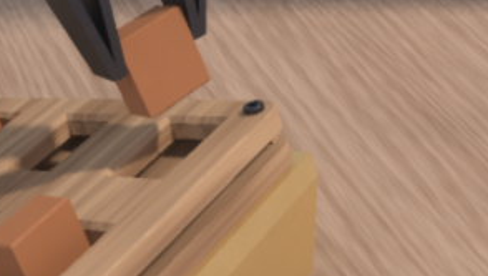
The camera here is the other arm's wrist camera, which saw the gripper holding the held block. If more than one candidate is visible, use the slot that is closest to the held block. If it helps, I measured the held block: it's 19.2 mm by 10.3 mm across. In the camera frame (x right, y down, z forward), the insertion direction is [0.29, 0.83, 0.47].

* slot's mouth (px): [165, 145]
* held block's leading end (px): [171, 98]
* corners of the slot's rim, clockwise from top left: [107, 172], [168, 118], [221, 119], [161, 175]
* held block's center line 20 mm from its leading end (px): [138, 26]
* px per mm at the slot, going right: 4.0
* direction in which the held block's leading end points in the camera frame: [0.37, 0.82, 0.43]
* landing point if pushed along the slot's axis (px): [185, 136]
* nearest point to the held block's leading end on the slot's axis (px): [150, 106]
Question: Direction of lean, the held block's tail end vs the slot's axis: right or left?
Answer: left
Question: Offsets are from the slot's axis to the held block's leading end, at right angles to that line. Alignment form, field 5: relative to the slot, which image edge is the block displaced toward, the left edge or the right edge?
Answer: Right edge
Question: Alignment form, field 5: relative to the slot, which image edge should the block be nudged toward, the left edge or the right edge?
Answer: Left edge
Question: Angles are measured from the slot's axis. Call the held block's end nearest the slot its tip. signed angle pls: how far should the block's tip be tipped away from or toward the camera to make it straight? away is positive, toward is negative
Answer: +2.7°
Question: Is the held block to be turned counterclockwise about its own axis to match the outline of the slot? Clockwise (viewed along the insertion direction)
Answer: yes
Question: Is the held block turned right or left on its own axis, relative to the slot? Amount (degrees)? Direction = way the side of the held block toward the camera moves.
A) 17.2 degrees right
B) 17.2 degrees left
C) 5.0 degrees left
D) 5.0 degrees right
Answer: B
